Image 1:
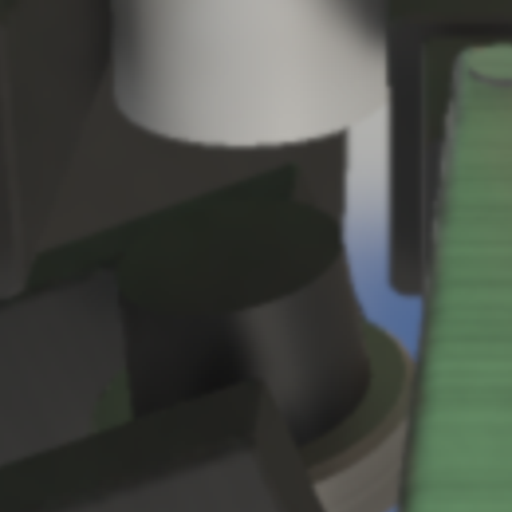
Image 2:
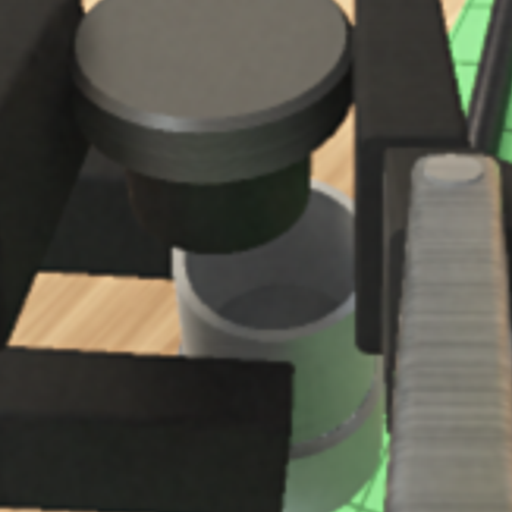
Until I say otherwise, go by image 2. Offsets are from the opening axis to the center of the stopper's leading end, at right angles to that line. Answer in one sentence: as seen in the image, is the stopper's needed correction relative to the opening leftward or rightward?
Its needed correction is rightward.
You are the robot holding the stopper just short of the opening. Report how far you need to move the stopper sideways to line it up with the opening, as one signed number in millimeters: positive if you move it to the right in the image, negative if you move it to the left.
+6.2 mm
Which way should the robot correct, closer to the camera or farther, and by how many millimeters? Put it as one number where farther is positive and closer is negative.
+1.4 mm
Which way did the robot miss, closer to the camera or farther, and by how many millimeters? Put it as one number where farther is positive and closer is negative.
-1.4 mm
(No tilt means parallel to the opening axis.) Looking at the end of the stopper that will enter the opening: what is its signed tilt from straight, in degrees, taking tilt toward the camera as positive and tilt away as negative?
7°
